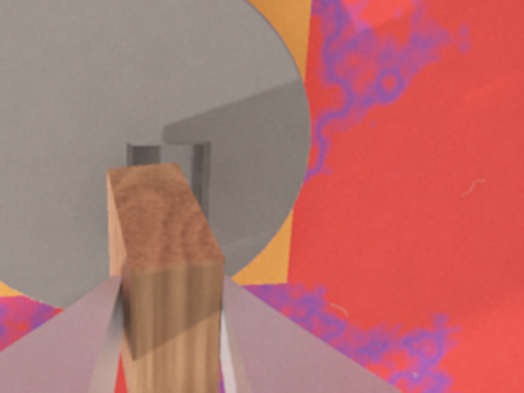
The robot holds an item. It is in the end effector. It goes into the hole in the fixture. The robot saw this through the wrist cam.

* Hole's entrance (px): [168, 210]
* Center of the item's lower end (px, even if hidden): [142, 227]
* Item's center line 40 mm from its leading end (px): [170, 321]
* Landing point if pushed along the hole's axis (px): [141, 208]
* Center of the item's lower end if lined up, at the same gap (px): [171, 230]
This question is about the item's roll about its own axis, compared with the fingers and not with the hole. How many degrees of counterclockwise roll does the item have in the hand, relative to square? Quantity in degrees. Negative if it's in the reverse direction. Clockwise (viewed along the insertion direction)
0
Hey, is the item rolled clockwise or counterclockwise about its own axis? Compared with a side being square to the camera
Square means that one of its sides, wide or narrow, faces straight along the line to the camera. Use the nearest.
Clockwise
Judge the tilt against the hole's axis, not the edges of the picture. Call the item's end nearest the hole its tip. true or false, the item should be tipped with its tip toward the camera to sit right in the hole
false
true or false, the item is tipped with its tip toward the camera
true
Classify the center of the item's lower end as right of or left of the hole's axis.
Left
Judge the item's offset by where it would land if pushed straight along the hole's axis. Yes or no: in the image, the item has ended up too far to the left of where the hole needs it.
Yes
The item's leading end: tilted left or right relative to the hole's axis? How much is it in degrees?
Left, 6 degrees
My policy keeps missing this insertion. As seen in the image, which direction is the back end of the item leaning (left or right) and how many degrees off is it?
Right, 6 degrees
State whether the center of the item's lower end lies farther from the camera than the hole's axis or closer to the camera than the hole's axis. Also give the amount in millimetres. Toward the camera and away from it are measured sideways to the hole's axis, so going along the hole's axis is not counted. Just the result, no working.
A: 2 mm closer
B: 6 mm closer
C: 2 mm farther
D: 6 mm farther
A
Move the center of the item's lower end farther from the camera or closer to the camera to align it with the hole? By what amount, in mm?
Farther, 2 mm
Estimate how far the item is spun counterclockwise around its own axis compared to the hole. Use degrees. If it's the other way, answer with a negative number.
1
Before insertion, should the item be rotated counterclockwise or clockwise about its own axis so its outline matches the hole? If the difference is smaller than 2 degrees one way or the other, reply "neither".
neither
